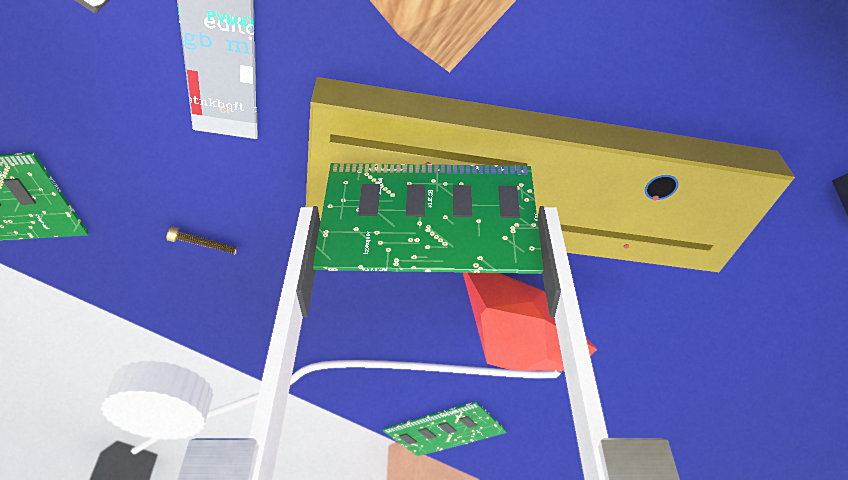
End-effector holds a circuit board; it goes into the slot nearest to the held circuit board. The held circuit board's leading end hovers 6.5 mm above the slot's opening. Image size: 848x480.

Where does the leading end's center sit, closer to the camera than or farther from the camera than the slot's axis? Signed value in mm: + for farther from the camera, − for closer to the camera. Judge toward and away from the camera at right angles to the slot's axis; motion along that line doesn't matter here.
0.0
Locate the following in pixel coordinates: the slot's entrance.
x=430, y=153
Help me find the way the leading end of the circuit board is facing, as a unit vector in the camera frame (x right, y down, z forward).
[0.02, -0.79, 0.61]
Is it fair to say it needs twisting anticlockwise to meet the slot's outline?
No
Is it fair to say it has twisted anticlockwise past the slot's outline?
Yes
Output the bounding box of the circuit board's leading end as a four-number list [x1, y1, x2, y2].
[334, 162, 527, 168]
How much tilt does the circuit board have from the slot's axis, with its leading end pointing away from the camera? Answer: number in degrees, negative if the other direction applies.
-7
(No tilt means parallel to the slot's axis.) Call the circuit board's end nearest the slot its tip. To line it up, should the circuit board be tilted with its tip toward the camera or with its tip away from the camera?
Tilt it 7° with its tip away from the camera.
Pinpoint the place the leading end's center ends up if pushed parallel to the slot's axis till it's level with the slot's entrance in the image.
x=430, y=153
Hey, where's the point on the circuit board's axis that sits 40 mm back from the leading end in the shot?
x=427, y=267
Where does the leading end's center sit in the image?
x=430, y=165
